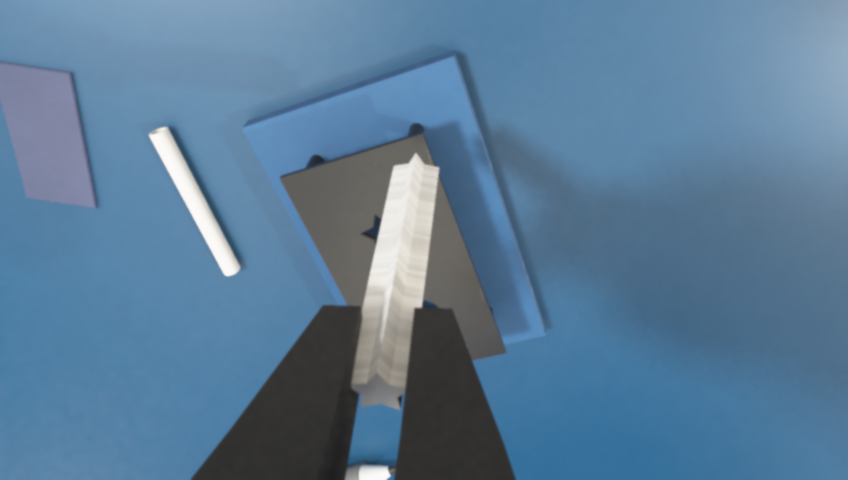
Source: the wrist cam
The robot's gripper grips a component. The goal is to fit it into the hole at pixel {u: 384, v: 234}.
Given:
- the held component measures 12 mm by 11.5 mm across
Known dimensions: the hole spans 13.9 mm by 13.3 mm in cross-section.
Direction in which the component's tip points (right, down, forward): [0.09, -0.67, 0.74]
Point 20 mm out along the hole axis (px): [375, 270]
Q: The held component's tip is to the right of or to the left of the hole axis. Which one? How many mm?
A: 5.6 mm right
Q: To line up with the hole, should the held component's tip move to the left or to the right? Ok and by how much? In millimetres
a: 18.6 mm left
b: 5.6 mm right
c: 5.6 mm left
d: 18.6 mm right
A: c
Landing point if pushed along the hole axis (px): [421, 146]
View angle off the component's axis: 36°
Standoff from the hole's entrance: 17.1 mm
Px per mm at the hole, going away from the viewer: 2.6
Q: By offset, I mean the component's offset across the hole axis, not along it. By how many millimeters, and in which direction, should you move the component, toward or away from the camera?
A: 32.6 mm away from the camera
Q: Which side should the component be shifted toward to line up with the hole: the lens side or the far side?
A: the far side
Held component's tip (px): [416, 172]
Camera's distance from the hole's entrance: 19.3 cm
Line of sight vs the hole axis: 33°
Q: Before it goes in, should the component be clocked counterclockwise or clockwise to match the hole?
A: counterclockwise
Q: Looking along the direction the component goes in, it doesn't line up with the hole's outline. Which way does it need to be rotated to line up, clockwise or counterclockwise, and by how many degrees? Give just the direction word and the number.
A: counterclockwise 19
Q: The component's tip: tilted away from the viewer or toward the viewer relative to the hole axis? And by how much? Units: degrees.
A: 9° toward
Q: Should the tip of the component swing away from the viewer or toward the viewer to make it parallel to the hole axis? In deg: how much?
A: 9° away
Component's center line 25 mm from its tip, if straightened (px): [408, 220]
